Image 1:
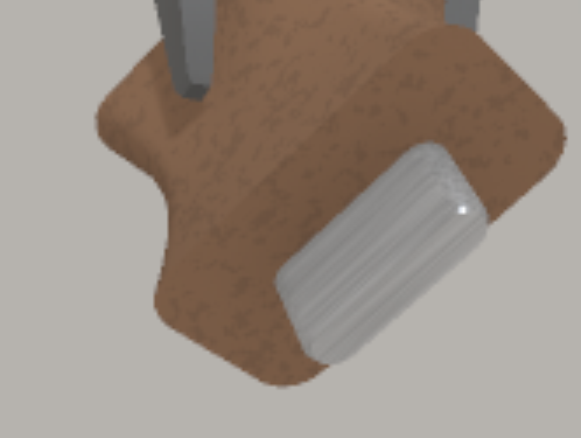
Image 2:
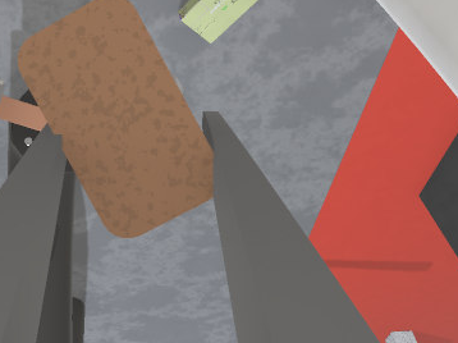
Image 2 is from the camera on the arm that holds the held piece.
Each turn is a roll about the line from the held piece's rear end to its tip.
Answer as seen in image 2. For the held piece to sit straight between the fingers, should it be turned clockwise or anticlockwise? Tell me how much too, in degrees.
29° clockwise
